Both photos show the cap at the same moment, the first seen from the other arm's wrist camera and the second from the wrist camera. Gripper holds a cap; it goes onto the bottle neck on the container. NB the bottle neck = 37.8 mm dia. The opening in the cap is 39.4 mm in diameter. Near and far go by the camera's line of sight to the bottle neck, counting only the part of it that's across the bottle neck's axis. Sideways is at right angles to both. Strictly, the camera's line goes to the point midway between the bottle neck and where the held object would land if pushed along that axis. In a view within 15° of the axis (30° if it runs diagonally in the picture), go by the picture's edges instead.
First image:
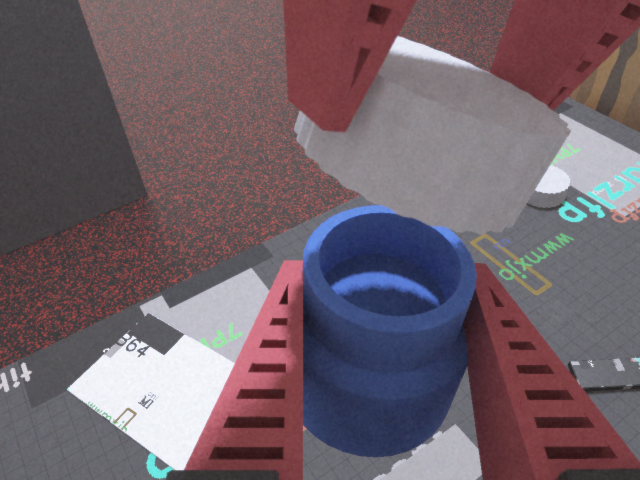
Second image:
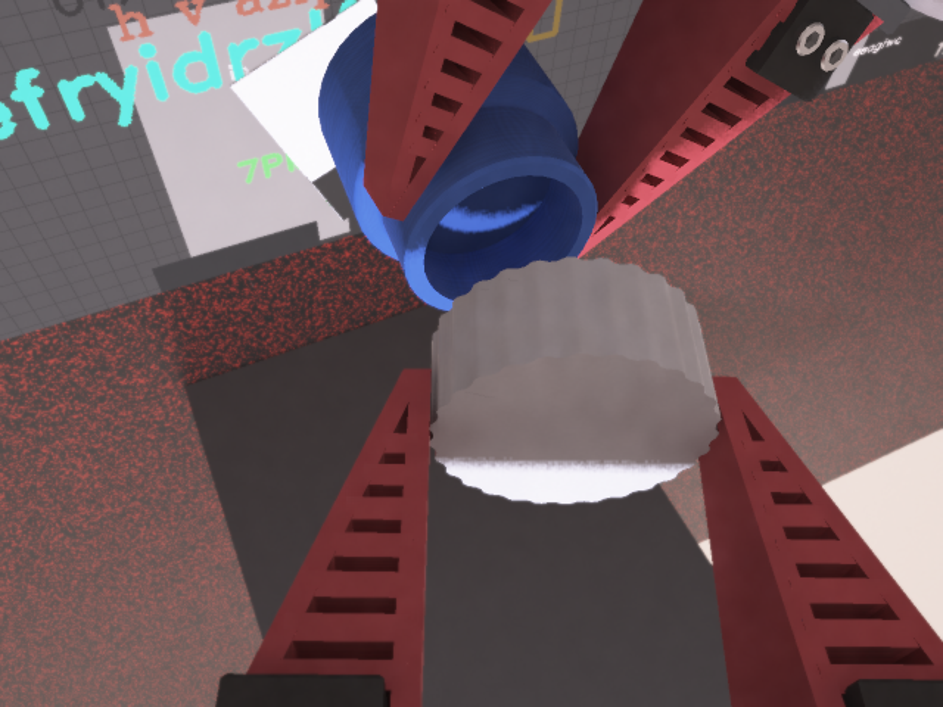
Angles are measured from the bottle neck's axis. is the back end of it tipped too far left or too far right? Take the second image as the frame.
left

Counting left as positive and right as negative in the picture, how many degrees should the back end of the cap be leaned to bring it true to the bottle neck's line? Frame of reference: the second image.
-18°

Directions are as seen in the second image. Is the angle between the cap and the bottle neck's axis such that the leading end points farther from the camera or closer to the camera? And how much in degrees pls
farther, 8°

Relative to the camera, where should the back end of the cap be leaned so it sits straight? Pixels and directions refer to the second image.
Away from the camera

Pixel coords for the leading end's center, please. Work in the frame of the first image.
(406, 164)

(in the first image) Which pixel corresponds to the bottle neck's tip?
(389, 259)

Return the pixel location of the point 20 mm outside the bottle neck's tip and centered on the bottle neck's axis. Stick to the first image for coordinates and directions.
(403, 187)

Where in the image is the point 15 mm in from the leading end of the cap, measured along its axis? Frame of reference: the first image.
(442, 87)

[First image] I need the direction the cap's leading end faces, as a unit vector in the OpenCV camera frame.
[-0.32, 0.80, 0.51]

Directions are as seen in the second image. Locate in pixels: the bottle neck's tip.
(504, 244)

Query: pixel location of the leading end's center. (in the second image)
(564, 349)

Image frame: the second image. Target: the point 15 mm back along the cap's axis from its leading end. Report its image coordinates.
(571, 427)

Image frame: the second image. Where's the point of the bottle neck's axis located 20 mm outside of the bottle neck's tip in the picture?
(548, 324)

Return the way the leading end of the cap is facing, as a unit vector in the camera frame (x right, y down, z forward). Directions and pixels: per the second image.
[0.00, -0.80, 0.60]

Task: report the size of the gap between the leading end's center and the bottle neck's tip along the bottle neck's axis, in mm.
26 mm

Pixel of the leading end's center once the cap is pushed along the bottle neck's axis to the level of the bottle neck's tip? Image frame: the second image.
(506, 243)

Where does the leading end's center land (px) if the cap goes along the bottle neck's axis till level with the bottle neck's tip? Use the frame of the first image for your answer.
(388, 260)

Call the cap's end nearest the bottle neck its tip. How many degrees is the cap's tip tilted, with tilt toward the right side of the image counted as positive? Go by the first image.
-13°
